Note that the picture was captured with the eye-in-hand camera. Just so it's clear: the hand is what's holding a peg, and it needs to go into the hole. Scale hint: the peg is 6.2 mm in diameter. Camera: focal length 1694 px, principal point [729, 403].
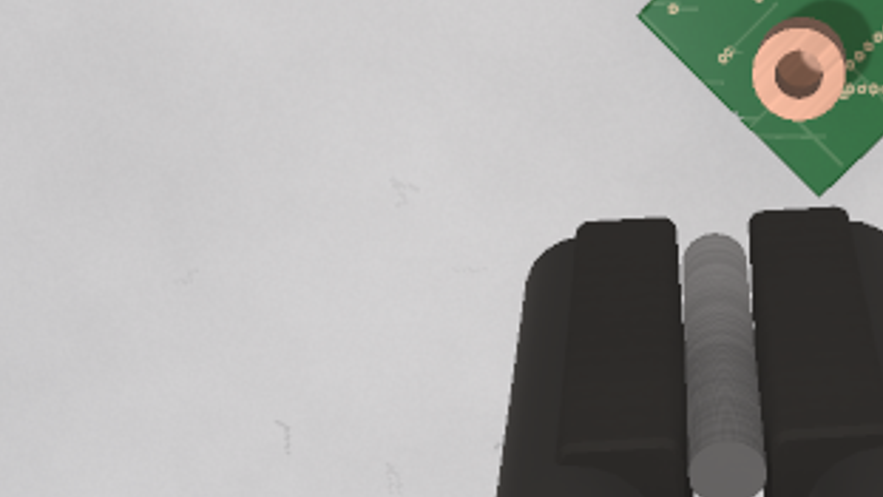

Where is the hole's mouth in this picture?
[798, 74]
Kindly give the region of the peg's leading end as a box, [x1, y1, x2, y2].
[682, 233, 746, 290]
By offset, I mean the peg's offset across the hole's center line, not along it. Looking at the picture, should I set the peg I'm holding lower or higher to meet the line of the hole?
higher
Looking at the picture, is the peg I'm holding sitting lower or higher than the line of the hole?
lower
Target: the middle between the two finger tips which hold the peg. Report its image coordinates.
[719, 341]
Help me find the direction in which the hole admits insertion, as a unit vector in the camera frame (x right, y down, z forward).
[0.08, -0.38, 0.92]
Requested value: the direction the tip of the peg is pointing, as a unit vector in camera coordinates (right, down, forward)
[-0.04, -0.53, 0.84]
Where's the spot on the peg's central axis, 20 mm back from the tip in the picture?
[721, 368]
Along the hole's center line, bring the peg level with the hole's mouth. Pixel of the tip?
[762, 97]
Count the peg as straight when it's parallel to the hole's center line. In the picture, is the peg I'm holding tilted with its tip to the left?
Yes
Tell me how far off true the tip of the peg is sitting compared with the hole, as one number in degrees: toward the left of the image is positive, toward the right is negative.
6.6°
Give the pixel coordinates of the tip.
[714, 262]
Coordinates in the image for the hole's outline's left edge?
[774, 74]
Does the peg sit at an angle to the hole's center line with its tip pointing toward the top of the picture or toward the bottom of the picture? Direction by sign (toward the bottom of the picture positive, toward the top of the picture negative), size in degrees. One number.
-10.0
